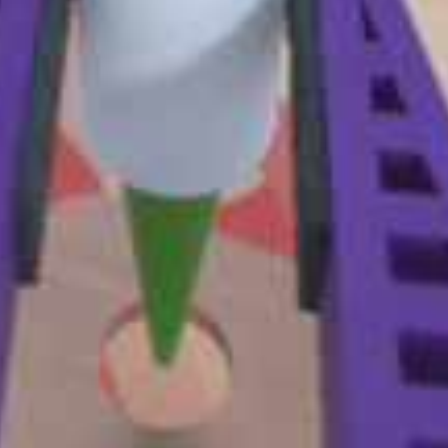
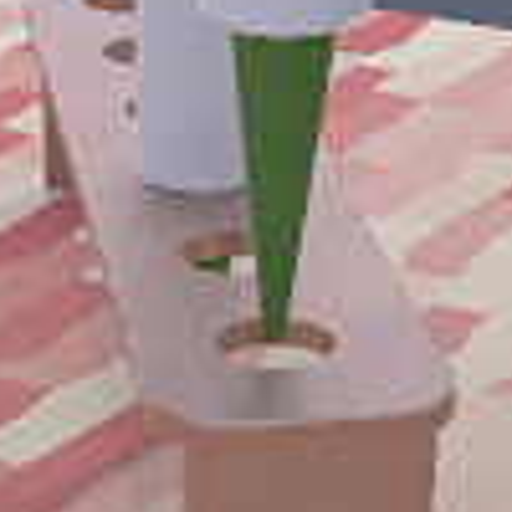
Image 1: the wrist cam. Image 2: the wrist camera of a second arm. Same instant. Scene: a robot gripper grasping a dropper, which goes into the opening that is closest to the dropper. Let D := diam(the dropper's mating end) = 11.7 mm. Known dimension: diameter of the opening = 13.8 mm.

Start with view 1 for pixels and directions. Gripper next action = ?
It's lined up and straight, so push it straight in.

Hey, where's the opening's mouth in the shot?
(164, 360)

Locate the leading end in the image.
(163, 356)

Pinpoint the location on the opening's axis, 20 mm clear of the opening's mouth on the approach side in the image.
(170, 240)

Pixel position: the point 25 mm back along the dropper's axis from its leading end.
(170, 203)

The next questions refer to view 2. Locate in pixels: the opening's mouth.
(275, 342)

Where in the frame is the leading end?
(273, 342)

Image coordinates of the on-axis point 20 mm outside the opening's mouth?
(281, 173)

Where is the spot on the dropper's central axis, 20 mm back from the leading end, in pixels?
(279, 173)

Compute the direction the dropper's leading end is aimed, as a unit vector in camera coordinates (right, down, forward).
[0.03, 0.84, 0.54]

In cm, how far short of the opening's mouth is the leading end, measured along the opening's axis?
0.02 cm

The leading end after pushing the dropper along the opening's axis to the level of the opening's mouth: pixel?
(273, 343)

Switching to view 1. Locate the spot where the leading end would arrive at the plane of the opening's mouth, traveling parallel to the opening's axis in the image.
(163, 357)

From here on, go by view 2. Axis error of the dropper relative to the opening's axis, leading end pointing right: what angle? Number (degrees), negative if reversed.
0.1
